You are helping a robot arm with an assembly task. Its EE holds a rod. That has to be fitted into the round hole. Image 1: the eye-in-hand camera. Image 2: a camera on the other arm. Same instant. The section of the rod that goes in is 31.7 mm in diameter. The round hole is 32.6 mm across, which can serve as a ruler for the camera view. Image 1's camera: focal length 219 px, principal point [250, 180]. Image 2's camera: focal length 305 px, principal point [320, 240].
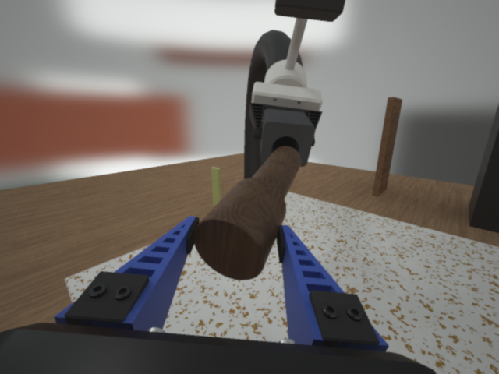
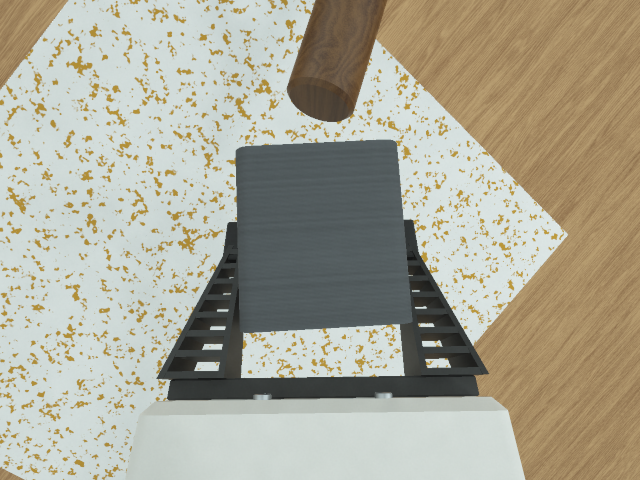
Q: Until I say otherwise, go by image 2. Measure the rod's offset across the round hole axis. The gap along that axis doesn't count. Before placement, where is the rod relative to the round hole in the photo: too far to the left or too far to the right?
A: It's too far to the right.

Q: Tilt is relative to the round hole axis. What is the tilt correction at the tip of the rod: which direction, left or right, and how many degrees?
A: Right, 20°

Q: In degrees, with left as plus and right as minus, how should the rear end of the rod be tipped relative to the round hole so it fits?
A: +20°

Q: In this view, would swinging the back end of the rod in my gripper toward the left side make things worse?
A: No
